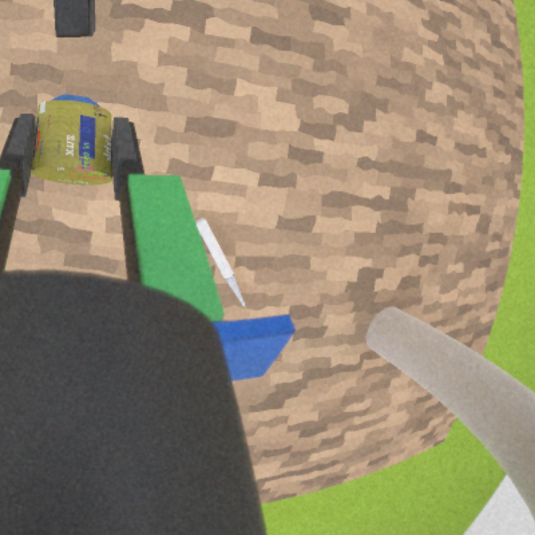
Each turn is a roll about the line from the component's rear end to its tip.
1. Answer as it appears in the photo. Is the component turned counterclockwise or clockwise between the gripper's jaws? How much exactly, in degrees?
clockwise, 9 deg
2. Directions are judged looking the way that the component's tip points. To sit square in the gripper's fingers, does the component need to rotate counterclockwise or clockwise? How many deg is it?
counterclockwise, 9 deg
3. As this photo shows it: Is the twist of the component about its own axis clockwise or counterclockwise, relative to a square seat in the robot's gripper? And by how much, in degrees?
clockwise, 9 deg
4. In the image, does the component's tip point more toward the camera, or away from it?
away
